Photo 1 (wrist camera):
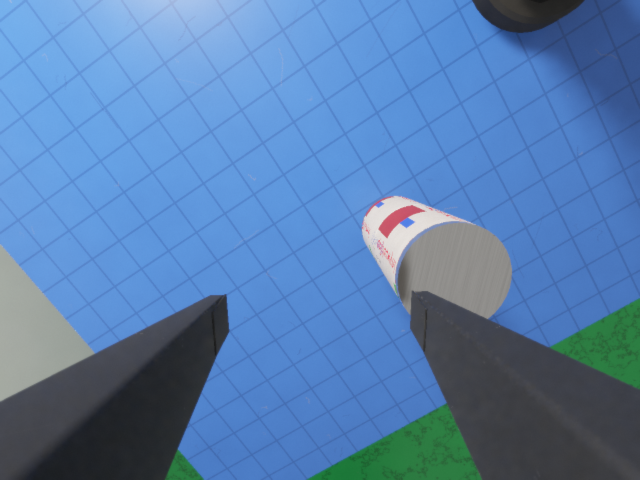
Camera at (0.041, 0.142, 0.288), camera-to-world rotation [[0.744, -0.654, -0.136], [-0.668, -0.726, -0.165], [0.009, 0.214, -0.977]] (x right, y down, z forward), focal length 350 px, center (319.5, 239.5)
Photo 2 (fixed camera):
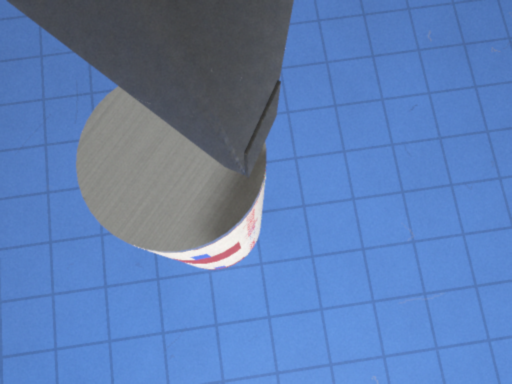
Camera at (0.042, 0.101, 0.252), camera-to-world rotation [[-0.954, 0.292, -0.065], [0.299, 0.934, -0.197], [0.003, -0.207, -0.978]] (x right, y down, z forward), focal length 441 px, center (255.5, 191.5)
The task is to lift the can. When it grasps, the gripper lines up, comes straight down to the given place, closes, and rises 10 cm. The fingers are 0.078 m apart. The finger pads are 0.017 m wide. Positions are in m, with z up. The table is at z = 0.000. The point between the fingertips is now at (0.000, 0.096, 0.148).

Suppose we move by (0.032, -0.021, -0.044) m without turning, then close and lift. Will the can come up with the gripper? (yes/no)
no

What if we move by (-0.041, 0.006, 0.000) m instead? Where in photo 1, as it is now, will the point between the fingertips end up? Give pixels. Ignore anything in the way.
(241, 358)

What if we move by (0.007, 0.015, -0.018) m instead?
(308, 263)

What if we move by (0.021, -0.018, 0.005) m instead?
(385, 314)
